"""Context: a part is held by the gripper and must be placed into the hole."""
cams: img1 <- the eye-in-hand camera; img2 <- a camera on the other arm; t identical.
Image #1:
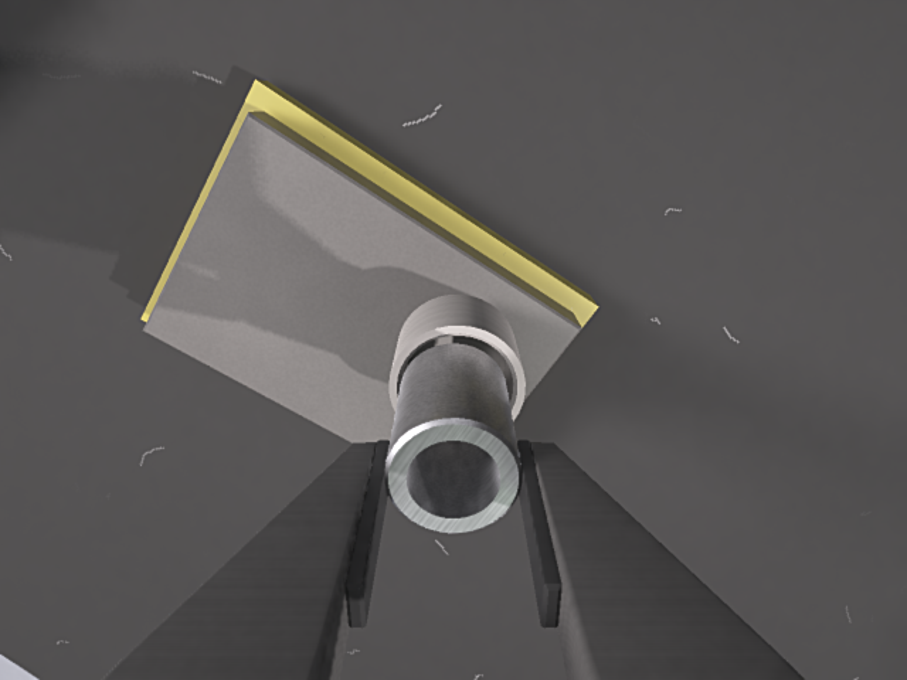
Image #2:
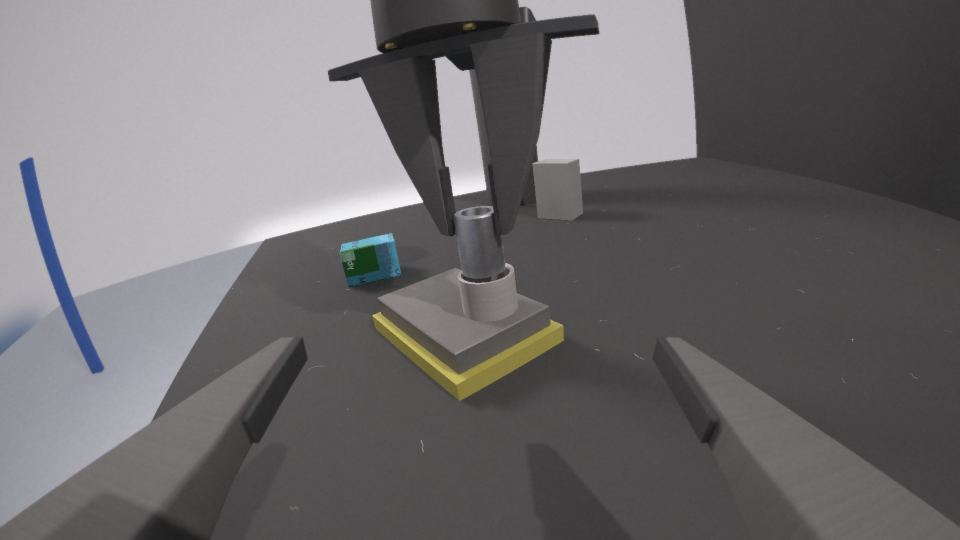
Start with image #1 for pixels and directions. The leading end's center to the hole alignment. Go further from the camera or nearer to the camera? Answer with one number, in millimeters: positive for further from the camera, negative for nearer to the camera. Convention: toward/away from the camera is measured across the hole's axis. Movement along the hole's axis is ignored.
0.0
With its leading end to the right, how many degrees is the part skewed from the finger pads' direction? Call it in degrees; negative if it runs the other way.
0.0
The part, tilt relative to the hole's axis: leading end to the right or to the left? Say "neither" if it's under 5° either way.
neither
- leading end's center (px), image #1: (453, 392)
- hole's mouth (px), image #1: (457, 389)
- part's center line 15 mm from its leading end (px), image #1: (453, 432)
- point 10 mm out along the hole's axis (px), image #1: (457, 414)
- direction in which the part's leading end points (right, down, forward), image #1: [0.00, -0.38, 0.92]
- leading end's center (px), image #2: (483, 269)
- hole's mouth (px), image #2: (485, 272)
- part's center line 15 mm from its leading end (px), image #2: (479, 239)
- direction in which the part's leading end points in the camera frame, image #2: [0.13, 0.92, 0.37]
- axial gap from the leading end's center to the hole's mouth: 1.4 mm
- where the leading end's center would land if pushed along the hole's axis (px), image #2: (484, 272)
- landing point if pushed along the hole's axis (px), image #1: (453, 389)
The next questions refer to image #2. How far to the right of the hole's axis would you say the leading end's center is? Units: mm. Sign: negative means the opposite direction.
-0.7
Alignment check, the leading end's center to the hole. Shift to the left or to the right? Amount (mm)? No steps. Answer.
0.7 mm right
